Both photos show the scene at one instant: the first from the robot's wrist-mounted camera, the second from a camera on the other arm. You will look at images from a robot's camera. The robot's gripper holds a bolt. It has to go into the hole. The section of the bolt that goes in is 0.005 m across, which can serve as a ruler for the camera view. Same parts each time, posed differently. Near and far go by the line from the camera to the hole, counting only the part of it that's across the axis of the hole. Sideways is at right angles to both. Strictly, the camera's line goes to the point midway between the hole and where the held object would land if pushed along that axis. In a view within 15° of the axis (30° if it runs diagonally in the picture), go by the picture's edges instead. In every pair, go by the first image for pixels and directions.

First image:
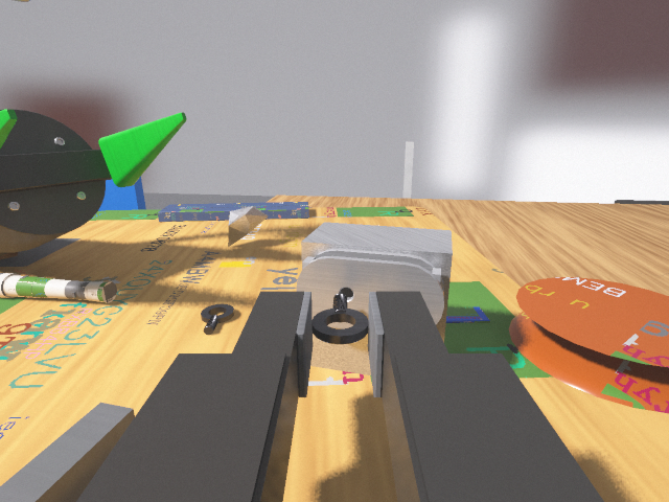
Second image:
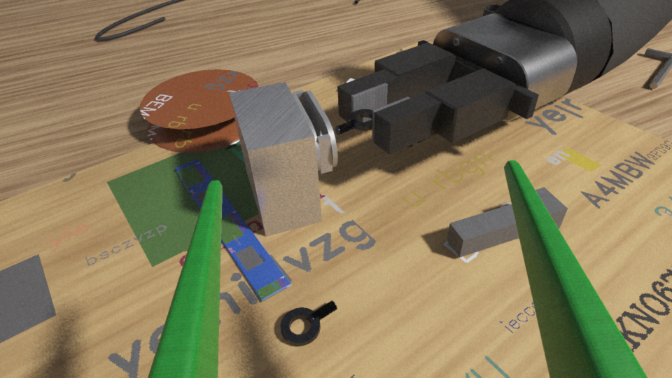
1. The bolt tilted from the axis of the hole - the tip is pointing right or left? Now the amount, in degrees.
Left, 13 degrees
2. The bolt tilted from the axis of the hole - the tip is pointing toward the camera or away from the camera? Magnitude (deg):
Away, 7 degrees
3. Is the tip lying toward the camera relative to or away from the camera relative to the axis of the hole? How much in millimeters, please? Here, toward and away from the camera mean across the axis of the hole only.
Toward, 0.5 mm
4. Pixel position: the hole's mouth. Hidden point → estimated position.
(346, 294)
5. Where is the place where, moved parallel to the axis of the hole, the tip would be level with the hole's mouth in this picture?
(344, 291)
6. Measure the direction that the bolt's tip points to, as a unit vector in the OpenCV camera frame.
[0.00, -0.31, 0.95]

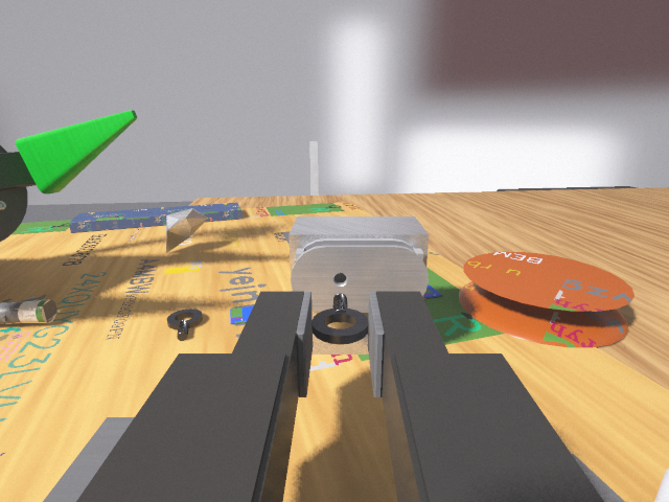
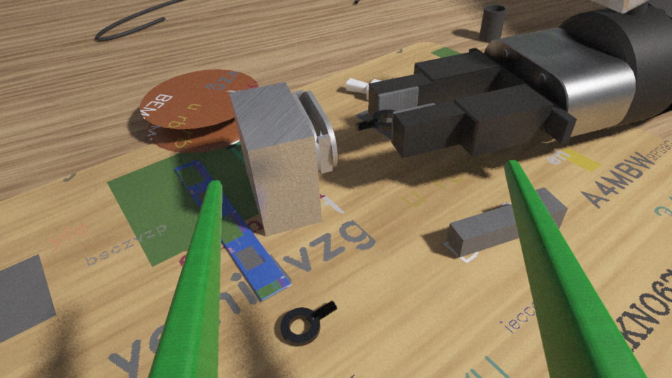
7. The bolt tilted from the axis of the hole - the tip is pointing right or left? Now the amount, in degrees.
0 degrees
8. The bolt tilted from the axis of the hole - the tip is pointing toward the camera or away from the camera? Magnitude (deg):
0 degrees
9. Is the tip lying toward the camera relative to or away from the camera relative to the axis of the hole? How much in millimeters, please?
0.0 mm
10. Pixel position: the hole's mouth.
(340, 279)
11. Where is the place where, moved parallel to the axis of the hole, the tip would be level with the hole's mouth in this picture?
(340, 279)
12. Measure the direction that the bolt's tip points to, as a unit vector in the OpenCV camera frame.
[0.00, -0.31, 0.95]

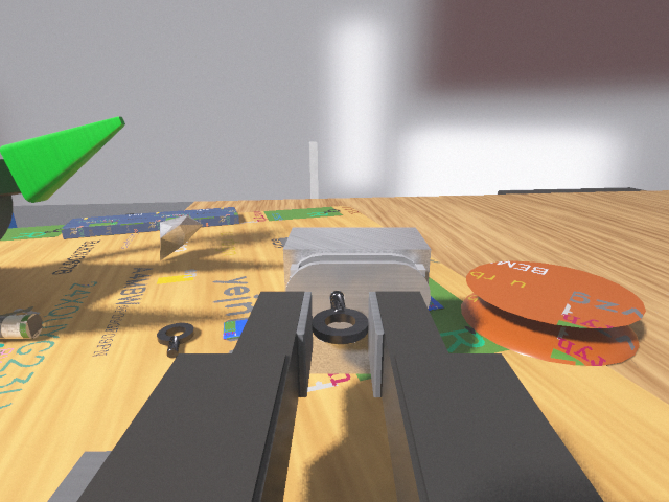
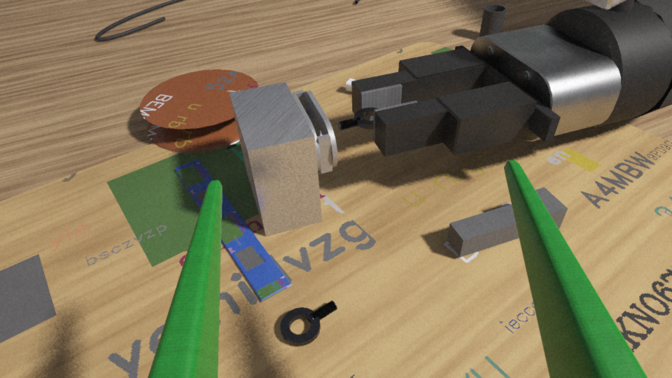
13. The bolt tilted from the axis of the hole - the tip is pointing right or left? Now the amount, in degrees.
Left, 3 degrees
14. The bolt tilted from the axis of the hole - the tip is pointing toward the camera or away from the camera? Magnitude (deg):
0 degrees
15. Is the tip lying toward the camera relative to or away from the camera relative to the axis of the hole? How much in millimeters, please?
Toward, 3.0 mm
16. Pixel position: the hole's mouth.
(337, 297)
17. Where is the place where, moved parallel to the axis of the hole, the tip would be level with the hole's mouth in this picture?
(337, 290)
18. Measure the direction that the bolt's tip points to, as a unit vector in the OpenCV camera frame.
[-0.06, -0.30, 0.95]

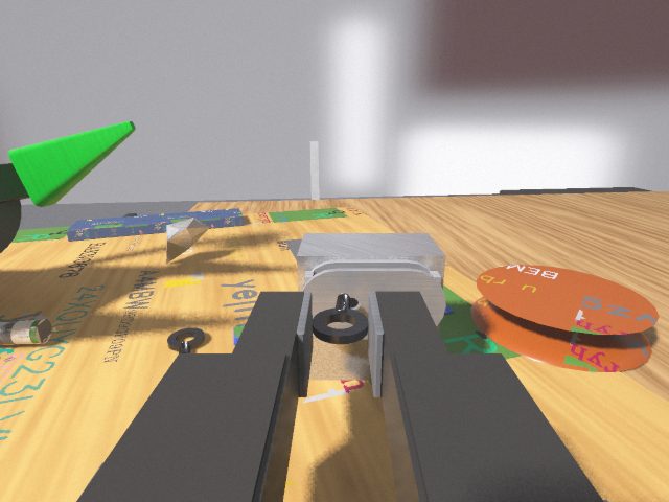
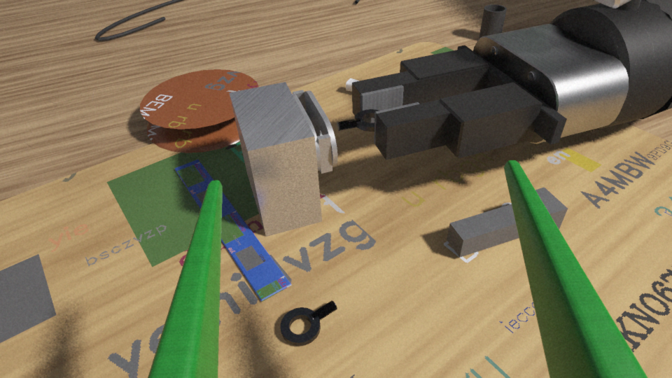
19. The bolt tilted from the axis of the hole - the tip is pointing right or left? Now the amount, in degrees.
Right, 4 degrees
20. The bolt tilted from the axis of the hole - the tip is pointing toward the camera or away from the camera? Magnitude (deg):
0 degrees
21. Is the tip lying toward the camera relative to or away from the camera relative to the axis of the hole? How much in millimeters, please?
Toward, 5.4 mm
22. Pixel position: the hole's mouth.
(352, 304)
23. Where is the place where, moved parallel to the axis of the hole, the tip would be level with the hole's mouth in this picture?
(343, 292)
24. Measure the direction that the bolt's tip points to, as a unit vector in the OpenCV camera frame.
[0.07, -0.31, 0.95]

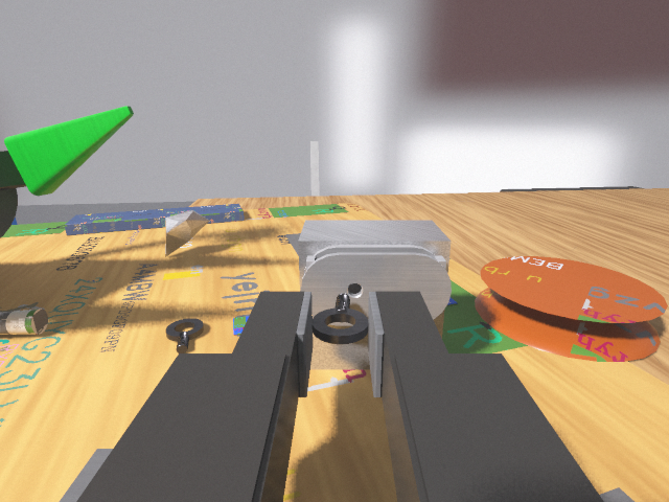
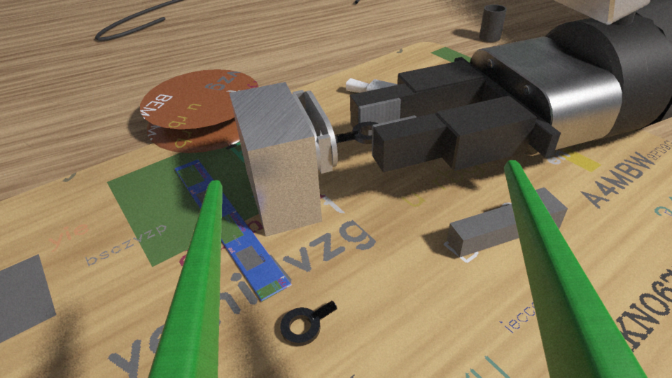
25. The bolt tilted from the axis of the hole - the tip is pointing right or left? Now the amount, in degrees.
Right, 3 degrees
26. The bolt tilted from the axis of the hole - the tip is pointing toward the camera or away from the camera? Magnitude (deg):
0 degrees
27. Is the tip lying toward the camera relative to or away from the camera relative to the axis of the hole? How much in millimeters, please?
Away, 1.3 mm
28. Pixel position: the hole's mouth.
(354, 290)
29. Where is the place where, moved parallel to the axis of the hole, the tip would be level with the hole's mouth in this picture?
(343, 294)
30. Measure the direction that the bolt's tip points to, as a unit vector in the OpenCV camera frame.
[0.06, -0.31, 0.95]
